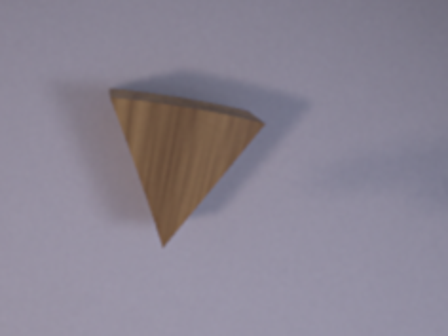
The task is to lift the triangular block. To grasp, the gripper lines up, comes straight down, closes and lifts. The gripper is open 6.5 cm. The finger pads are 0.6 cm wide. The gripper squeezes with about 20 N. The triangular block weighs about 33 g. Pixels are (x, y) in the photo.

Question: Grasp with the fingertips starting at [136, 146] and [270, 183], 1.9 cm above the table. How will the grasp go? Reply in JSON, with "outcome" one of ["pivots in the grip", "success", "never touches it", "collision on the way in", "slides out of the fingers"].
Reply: {"outcome": "collision on the way in"}
